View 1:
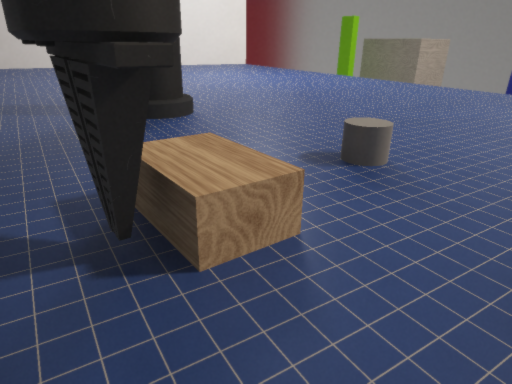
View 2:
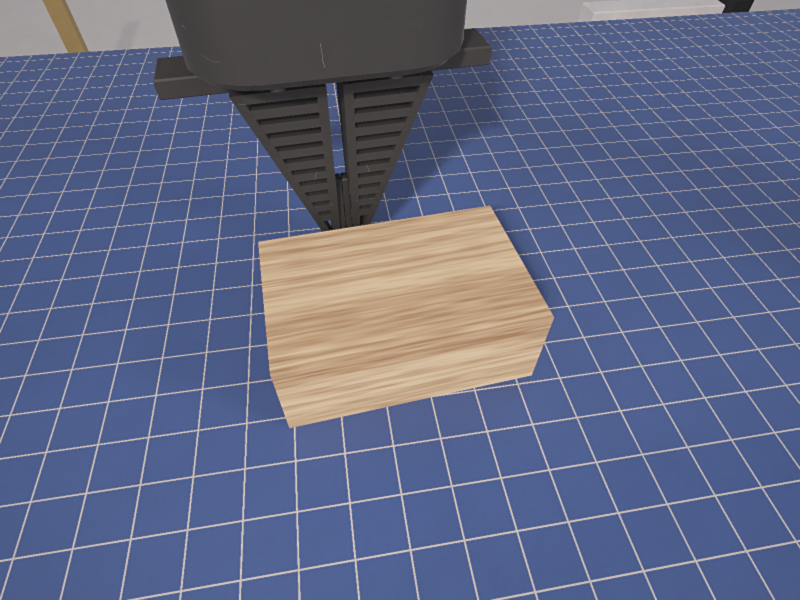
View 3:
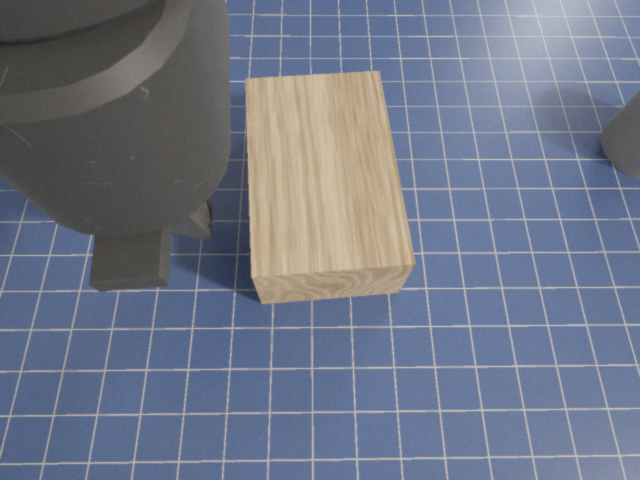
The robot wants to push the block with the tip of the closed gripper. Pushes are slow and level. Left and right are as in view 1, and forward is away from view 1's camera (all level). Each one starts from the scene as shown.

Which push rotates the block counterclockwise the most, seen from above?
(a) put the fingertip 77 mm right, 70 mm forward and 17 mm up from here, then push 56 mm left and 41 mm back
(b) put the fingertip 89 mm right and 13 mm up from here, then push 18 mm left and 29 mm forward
(b)

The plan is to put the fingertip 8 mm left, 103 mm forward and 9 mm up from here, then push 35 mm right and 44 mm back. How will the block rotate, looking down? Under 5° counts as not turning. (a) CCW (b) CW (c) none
b

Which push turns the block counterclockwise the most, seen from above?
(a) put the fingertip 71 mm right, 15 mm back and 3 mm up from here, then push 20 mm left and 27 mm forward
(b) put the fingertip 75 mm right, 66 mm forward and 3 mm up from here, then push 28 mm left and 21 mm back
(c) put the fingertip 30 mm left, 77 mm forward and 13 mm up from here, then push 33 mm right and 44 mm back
(c)
